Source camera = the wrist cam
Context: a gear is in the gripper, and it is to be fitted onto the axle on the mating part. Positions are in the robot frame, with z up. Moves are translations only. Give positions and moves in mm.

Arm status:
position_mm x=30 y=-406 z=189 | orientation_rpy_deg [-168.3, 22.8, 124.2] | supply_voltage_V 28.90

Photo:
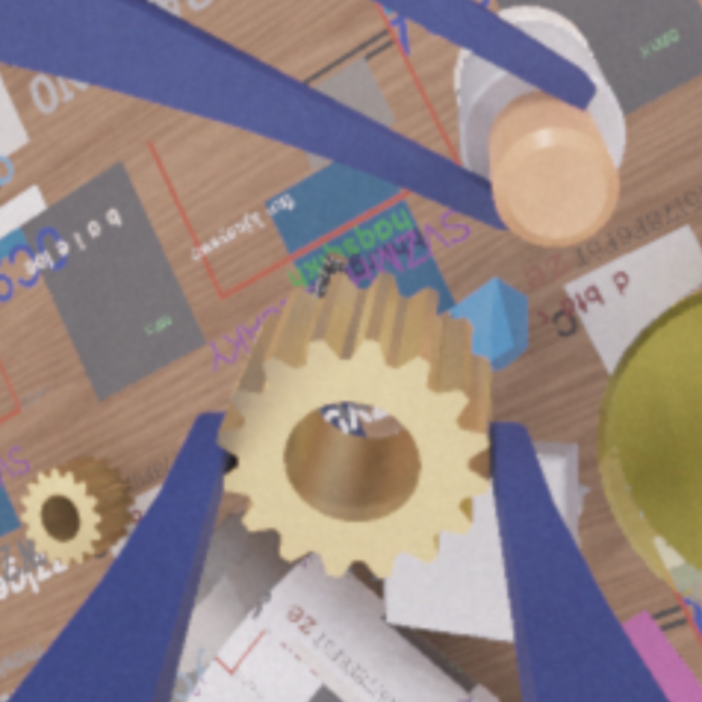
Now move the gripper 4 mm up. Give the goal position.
x=30 y=-406 z=193

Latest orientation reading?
[-168.3, 22.8, 124.2]
